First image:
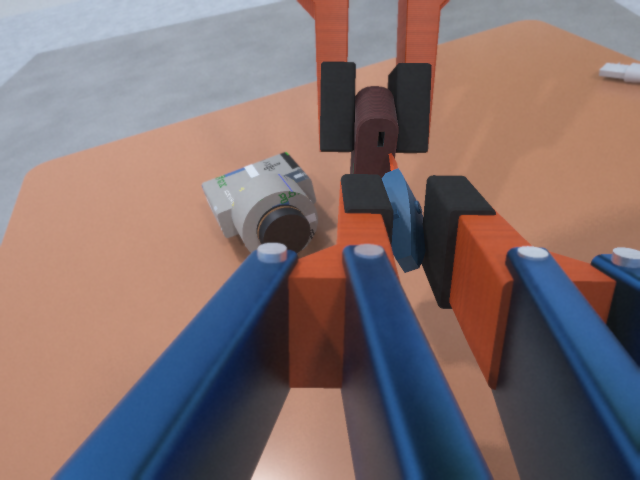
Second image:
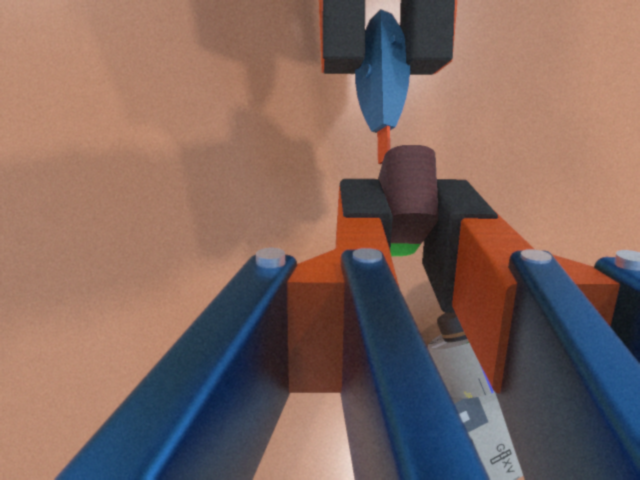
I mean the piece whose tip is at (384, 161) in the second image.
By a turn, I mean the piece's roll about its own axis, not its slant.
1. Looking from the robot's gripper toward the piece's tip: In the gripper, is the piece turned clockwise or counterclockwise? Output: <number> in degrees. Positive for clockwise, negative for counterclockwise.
-29.2
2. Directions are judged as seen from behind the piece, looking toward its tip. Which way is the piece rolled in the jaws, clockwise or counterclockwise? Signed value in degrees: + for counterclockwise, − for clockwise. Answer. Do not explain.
+29.2
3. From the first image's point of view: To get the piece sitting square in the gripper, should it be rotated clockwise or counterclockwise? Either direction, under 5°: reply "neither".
clockwise
